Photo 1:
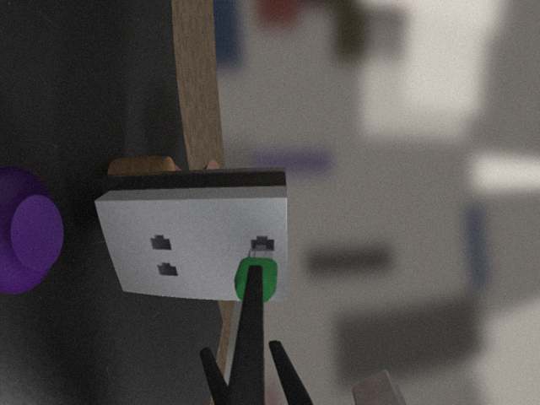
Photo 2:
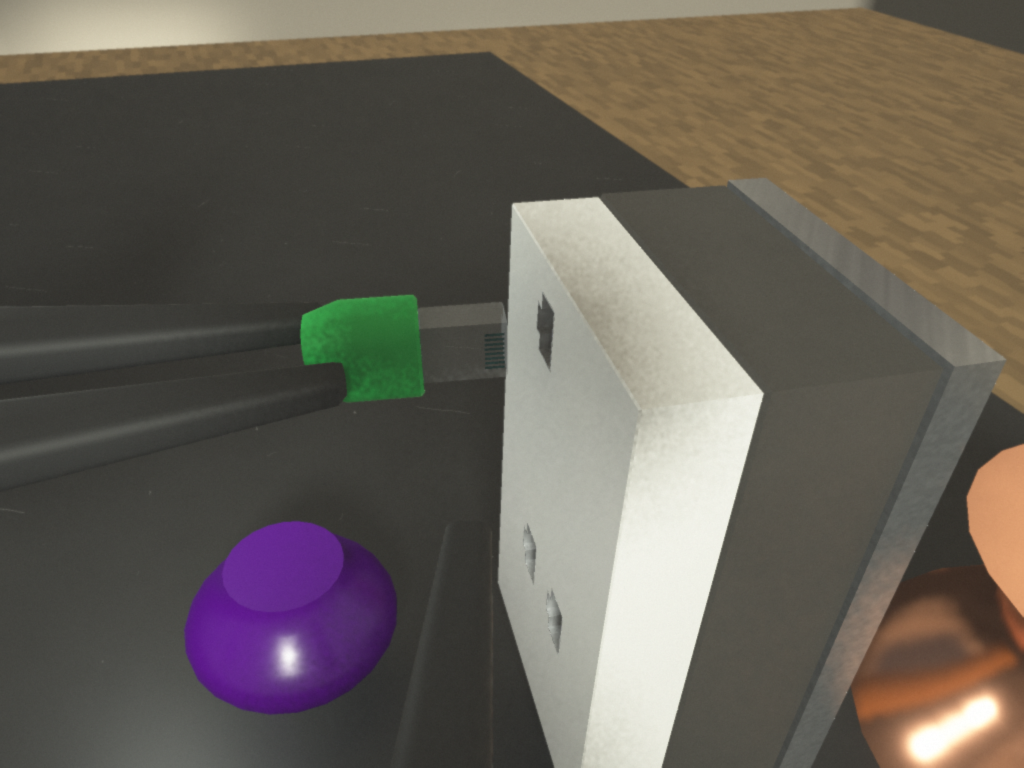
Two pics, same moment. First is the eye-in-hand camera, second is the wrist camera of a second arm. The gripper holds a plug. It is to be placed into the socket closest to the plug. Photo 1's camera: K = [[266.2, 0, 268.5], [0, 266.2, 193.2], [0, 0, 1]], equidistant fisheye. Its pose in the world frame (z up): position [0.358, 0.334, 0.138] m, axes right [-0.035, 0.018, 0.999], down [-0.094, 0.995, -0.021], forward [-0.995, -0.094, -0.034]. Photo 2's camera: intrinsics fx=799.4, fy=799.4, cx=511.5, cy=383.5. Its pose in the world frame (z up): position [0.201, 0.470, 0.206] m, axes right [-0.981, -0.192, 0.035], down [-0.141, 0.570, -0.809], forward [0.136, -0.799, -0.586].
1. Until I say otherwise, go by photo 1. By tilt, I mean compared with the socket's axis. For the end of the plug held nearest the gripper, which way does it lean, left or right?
left
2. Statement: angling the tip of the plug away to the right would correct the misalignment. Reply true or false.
false
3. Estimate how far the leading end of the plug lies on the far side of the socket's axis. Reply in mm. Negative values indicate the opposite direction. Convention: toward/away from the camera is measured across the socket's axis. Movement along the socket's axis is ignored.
1
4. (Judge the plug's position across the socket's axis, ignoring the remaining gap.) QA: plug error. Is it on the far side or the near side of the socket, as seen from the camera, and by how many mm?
Far side, 1 mm
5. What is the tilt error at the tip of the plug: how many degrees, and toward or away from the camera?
6° away from the camera
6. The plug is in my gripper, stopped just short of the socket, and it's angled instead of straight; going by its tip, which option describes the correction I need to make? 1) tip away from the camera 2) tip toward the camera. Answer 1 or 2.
2
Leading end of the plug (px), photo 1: [261, 254]
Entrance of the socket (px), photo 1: [262, 245]
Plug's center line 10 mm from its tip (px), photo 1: [259, 263]
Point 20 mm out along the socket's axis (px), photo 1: [260, 267]
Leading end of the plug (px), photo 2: [505, 339]
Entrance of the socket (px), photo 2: [546, 331]
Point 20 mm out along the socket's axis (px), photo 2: [436, 343]
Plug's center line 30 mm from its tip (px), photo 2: [334, 352]
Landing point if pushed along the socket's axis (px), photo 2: [547, 334]
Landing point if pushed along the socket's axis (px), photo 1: [262, 246]
